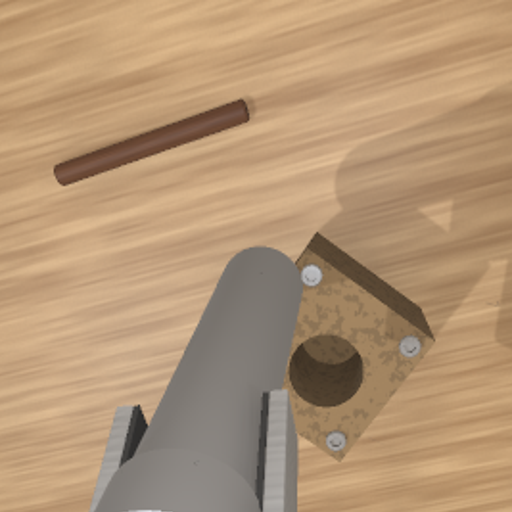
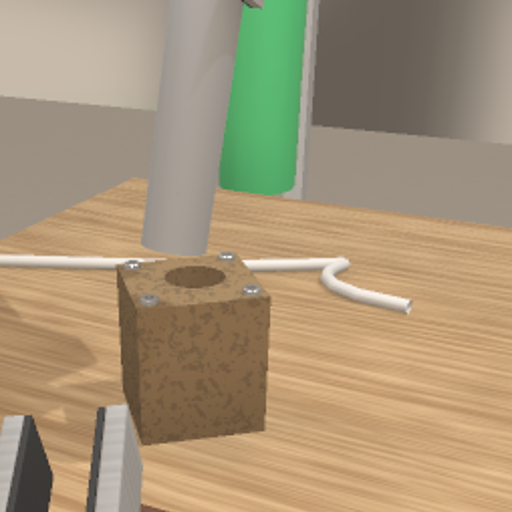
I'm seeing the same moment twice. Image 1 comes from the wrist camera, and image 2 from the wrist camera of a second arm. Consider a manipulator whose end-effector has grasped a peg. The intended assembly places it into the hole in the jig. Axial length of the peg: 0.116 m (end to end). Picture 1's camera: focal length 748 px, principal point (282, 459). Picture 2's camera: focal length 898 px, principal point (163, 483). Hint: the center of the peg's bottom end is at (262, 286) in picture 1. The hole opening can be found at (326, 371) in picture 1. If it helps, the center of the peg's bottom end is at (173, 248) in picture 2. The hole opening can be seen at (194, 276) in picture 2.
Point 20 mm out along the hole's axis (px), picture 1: (323, 389)
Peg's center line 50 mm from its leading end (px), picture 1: (232, 371)
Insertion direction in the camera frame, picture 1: [0.09, -0.37, 0.93]
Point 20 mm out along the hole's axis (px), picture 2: (194, 223)
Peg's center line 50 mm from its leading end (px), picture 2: (195, 85)
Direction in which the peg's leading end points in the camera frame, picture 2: [-0.13, 0.89, 0.43]
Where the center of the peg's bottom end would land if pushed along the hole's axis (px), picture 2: (174, 311)
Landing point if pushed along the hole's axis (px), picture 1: (270, 275)
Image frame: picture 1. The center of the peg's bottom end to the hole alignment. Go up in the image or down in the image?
Down
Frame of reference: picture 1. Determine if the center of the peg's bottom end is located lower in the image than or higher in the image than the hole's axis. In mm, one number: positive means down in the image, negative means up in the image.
-29
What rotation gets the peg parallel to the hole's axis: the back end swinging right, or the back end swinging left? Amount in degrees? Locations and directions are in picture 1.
Right, 1 degree
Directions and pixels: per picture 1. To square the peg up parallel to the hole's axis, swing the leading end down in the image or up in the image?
Down
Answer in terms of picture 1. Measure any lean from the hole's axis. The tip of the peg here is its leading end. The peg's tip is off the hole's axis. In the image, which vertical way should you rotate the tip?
Down
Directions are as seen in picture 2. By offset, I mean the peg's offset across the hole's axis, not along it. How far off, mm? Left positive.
7 mm
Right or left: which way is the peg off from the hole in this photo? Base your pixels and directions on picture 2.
It's off to the left.
